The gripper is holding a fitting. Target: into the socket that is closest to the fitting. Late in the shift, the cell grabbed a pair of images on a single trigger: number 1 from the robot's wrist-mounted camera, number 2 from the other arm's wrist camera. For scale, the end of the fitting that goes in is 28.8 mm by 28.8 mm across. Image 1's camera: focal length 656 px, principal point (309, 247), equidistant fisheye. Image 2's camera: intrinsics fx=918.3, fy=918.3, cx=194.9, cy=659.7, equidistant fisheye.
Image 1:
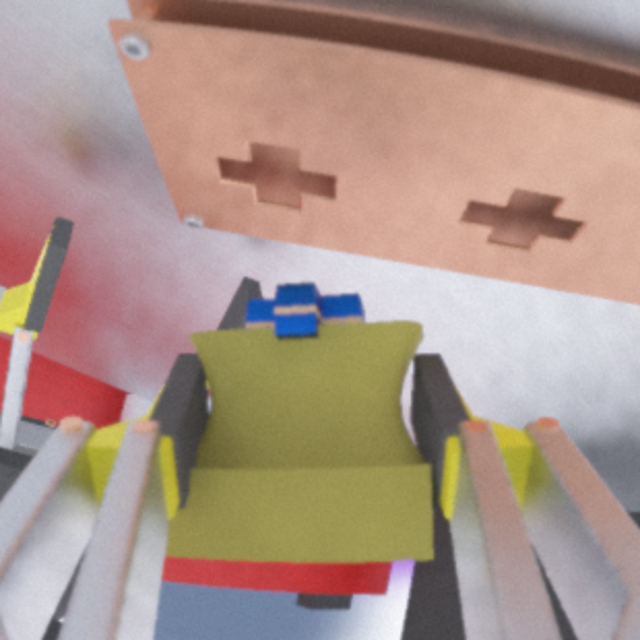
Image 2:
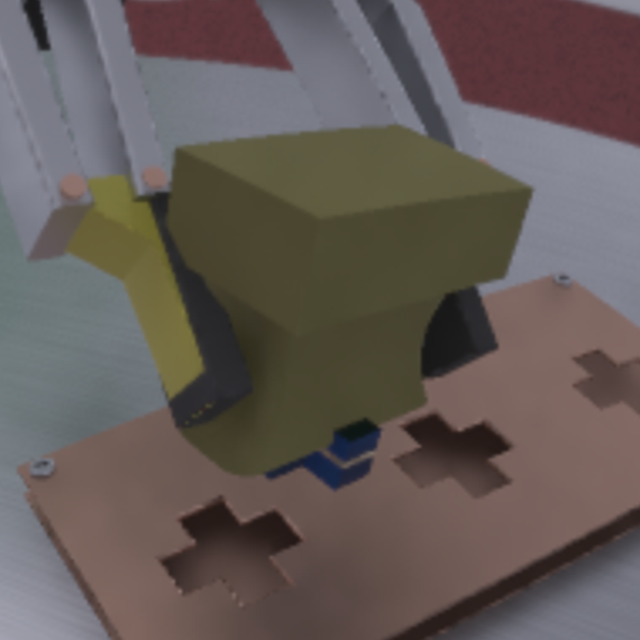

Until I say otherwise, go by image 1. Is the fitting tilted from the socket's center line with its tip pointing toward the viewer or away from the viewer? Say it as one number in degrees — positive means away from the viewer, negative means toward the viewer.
2
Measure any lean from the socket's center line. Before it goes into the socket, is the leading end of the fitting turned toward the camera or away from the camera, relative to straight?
away
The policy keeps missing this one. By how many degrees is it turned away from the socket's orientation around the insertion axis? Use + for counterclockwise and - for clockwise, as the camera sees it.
10°
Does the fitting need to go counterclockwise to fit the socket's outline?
No
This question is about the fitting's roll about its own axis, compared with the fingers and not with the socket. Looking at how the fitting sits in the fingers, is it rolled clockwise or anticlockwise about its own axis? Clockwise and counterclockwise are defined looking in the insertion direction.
Anticlockwise
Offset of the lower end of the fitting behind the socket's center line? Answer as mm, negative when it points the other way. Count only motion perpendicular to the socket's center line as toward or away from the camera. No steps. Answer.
5.0
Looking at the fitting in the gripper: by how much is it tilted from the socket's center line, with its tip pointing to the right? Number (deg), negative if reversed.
-11
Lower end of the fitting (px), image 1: (306, 302)
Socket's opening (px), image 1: (275, 179)
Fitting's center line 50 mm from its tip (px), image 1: (306, 502)
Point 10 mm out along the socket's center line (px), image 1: (267, 212)
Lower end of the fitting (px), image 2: (303, 448)
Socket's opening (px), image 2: (232, 548)
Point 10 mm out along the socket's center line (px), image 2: (230, 518)
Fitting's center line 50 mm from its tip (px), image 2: (352, 231)
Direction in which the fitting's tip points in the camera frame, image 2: [-0.11, 0.64, 0.76]
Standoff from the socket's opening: 29.9 mm
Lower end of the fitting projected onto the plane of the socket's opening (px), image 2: (299, 543)
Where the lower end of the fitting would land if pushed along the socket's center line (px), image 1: (327, 200)
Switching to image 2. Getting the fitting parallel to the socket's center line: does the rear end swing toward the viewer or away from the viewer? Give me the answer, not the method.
Toward
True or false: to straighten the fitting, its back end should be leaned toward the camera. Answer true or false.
true
